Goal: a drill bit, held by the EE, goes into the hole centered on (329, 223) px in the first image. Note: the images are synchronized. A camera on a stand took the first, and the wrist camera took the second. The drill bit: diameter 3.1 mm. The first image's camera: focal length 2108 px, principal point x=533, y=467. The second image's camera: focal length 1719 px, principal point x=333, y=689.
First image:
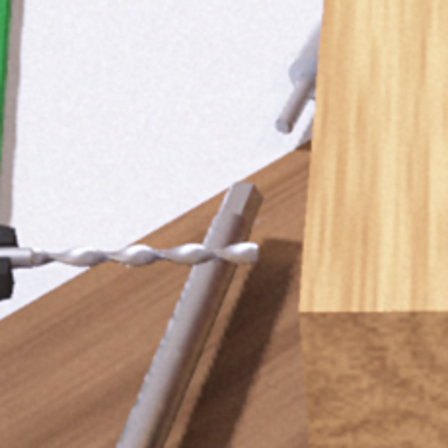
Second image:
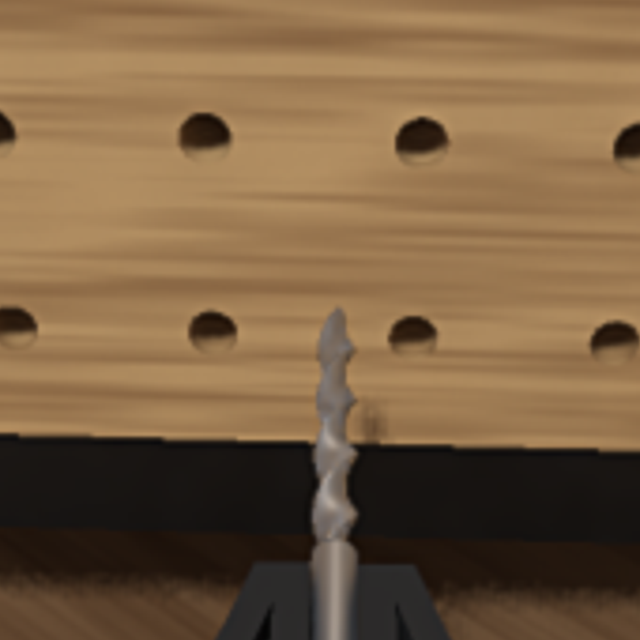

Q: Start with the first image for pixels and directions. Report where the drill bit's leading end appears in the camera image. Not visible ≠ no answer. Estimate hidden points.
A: x=257, y=253
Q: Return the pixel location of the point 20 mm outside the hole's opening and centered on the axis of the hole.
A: x=186, y=223
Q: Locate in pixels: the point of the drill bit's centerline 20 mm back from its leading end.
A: x=119, y=256
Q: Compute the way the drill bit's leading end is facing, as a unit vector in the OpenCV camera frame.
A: [1.00, -0.02, 0.05]
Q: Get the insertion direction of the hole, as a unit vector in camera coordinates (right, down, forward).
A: [1.00, -0.01, 0.03]
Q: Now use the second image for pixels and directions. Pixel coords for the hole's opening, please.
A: x=422, y=143
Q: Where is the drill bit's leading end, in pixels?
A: x=337, y=324
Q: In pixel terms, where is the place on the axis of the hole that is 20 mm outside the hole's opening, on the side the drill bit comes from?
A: x=423, y=253
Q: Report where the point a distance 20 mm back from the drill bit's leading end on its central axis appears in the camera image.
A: x=335, y=457
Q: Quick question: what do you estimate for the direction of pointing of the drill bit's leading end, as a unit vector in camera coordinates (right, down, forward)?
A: [0.01, -0.65, 0.76]
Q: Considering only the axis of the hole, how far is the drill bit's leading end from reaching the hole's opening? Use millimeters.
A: 11.2 mm
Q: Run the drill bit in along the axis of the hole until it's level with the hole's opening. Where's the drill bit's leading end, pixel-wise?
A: x=341, y=262
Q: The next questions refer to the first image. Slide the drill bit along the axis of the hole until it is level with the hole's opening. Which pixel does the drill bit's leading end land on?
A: x=335, y=253
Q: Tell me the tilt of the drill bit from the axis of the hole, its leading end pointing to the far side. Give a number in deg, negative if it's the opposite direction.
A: 1
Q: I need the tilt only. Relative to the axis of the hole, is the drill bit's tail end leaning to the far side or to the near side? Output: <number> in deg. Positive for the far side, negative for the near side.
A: -1
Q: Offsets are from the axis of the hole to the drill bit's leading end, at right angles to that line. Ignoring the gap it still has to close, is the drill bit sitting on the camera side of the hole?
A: No
